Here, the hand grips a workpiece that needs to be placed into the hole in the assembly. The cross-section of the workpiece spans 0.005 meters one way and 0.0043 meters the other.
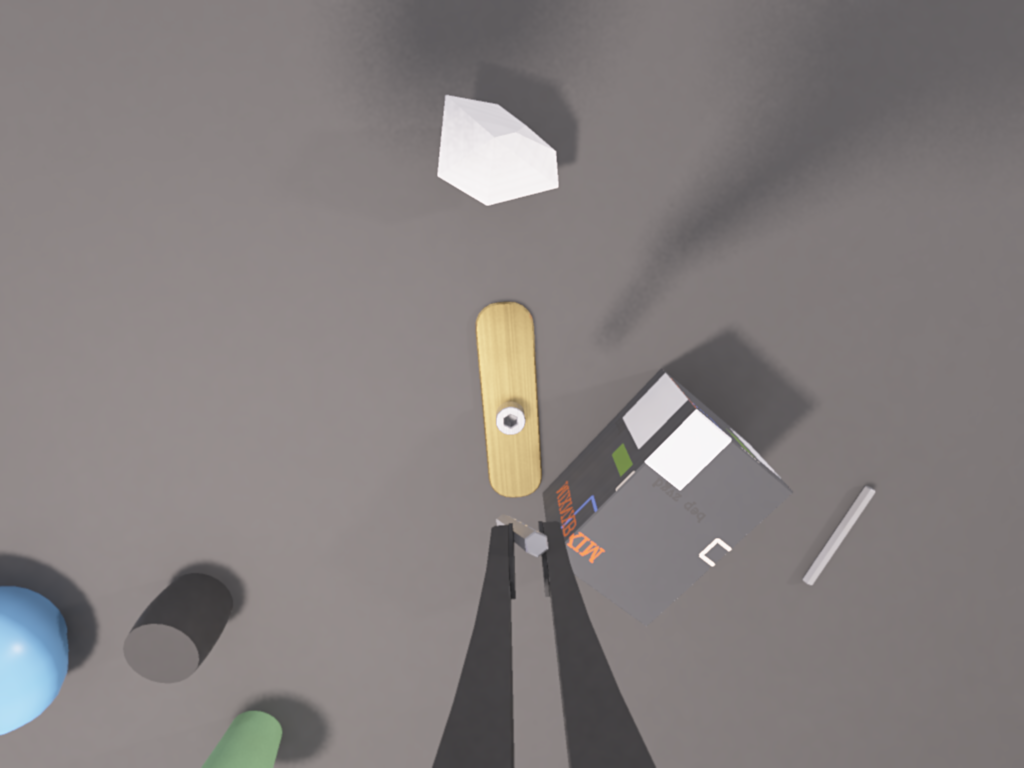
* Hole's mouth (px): (510, 421)
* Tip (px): (504, 522)
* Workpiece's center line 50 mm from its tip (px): (534, 543)
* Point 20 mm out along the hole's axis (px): (511, 441)
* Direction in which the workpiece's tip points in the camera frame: [-0.13, 0.15, 0.98]
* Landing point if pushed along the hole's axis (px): (504, 418)
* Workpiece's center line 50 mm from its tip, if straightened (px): (504, 657)
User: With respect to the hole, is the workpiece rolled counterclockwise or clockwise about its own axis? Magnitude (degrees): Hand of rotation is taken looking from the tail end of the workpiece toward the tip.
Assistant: 0°
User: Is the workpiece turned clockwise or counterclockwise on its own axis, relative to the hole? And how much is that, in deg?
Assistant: 0°
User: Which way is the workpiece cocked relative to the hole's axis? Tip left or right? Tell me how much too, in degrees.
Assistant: Left, 7°
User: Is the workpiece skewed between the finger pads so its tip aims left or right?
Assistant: Left
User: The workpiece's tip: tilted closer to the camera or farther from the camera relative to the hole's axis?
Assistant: Farther
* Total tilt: 28°
